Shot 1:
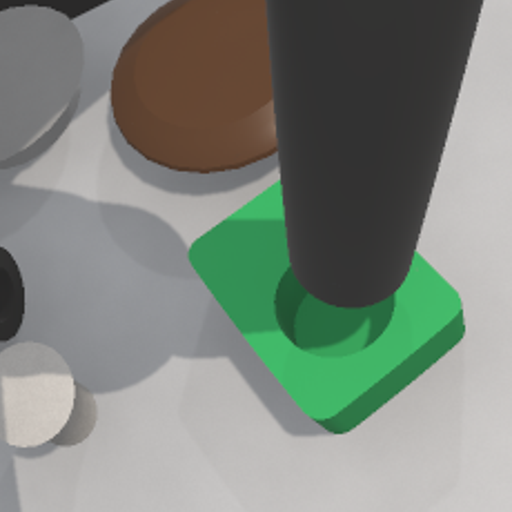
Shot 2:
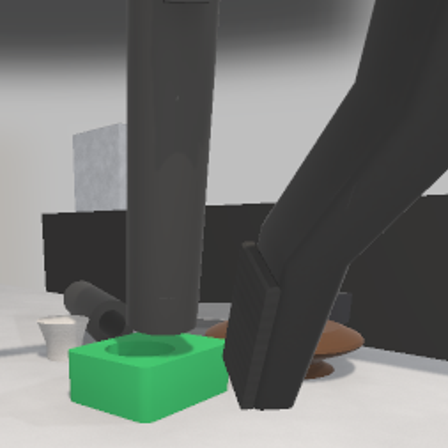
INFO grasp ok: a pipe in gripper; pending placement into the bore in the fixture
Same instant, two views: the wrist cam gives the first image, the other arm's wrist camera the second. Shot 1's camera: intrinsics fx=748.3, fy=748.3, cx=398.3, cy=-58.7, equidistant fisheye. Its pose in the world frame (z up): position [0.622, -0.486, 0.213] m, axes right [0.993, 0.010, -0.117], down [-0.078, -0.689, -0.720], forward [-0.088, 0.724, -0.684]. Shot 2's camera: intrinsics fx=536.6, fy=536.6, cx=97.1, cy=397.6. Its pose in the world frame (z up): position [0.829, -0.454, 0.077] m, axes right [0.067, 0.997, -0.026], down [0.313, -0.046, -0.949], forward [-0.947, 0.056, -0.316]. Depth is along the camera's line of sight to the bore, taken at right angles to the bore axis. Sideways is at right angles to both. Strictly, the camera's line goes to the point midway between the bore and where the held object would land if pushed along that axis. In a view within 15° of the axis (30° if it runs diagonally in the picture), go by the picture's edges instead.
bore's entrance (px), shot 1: (333,300)
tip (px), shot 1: (350,250)
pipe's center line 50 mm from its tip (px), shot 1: (358,160)
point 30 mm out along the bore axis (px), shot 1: (309,259)
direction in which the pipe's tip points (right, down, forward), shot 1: [-0.09, 0.71, 0.70]
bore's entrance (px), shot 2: (139,348)
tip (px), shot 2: (161,321)
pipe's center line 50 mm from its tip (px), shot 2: (165,208)
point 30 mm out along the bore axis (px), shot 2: (139,284)
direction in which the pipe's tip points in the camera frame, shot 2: [0.03, 0.86, 0.50]
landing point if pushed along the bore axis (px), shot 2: (161,350)
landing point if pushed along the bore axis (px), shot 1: (359,269)
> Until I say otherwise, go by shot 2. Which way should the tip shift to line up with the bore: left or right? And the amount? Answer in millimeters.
left, 10 mm
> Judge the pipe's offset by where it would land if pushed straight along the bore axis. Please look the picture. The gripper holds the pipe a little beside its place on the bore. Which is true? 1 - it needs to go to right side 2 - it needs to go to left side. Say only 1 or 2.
2
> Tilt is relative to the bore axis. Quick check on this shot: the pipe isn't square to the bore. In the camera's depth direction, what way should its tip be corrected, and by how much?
Toward the camera, 12°
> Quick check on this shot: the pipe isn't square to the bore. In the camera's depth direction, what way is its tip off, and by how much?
Away from the camera, 12°
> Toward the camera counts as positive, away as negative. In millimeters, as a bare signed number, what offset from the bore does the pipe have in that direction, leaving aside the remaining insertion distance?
5
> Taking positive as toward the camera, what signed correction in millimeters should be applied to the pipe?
-5 mm
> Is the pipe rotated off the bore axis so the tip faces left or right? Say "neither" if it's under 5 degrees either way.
neither
